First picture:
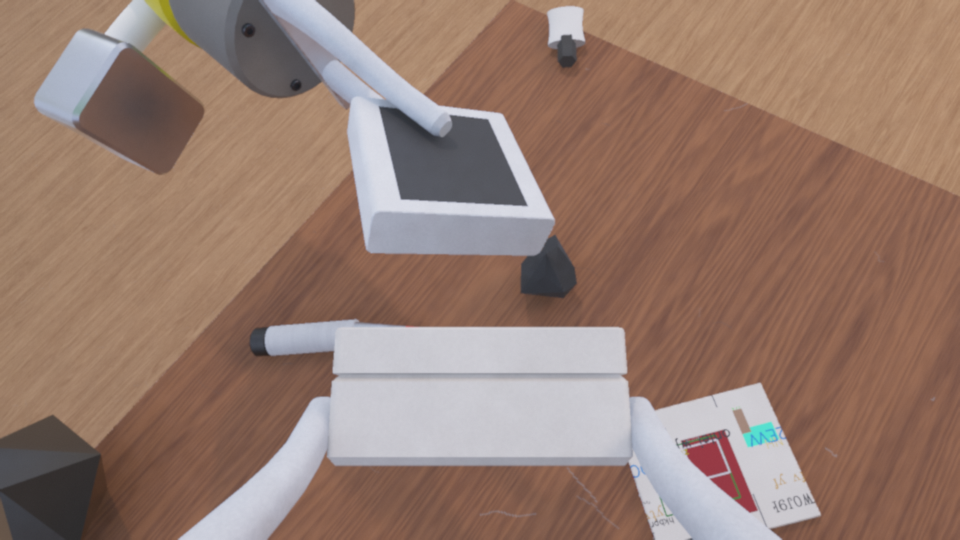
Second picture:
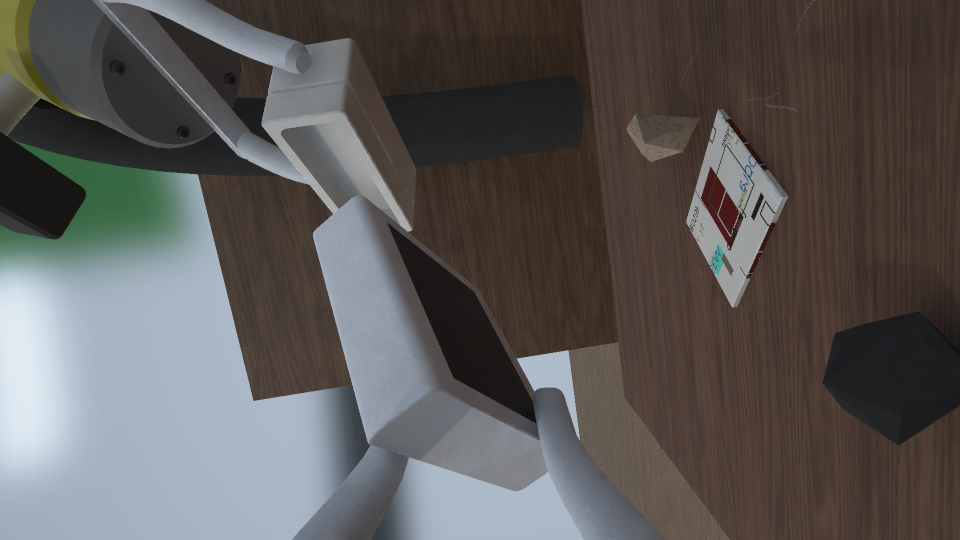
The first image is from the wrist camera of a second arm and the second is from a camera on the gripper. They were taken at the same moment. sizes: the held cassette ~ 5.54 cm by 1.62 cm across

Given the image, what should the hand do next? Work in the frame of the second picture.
Swing the held cassette's rear end 16° left and 24° farther from the camera, pivoting on its leading end. Twist it 20° clockwise, as seen from its rear end. Shift the held cassette 18.3 mm left and 12.6 mm farther from the camera. Then slide it straight in.
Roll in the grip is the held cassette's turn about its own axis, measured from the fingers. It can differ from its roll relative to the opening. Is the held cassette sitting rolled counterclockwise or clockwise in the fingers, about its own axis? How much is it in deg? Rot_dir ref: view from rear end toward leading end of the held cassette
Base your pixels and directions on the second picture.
34° counterclockwise
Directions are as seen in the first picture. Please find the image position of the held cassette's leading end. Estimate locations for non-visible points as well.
(464, 235)
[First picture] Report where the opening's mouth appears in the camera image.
(479, 335)
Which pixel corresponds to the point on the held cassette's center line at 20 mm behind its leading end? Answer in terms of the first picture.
(449, 191)
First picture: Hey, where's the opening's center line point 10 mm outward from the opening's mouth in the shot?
(479, 294)
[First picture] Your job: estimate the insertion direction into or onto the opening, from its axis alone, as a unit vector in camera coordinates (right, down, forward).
[0.00, 0.96, -0.27]
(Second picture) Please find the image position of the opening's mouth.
(348, 185)
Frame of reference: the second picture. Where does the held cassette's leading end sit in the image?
(406, 267)
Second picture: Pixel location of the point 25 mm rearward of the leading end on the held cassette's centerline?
(435, 334)
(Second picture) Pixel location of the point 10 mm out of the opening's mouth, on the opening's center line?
(345, 213)
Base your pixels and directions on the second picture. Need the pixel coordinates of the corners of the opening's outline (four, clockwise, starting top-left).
(276, 129), (336, 121), (402, 227), (356, 232)
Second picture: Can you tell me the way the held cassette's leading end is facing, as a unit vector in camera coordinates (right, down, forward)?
[-0.37, -0.65, 0.67]
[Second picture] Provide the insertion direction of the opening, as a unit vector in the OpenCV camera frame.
[-0.01, -0.90, 0.44]
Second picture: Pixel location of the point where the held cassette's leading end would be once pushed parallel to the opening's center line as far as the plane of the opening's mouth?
(411, 168)
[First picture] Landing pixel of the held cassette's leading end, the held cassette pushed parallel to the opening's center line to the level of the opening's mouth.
(463, 347)
